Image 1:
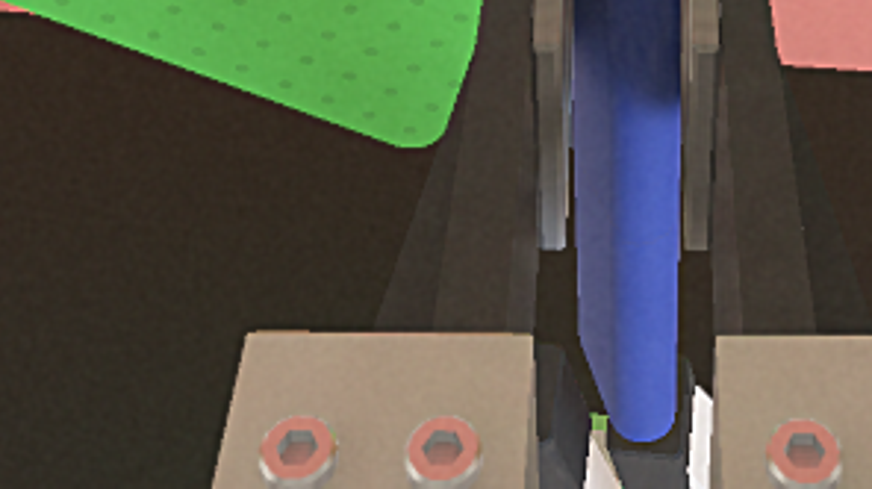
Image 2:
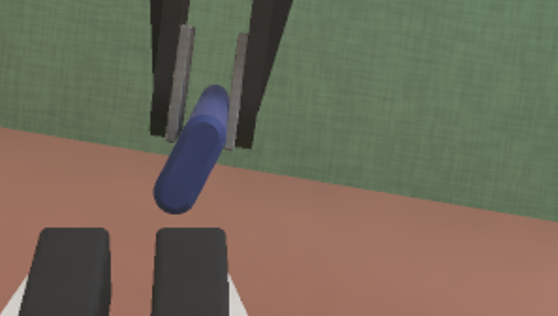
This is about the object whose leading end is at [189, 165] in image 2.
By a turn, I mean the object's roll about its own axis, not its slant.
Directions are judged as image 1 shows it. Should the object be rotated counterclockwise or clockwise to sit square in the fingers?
Clockwise
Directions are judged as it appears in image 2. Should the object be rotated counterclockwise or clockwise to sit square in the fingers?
Counterclockwise
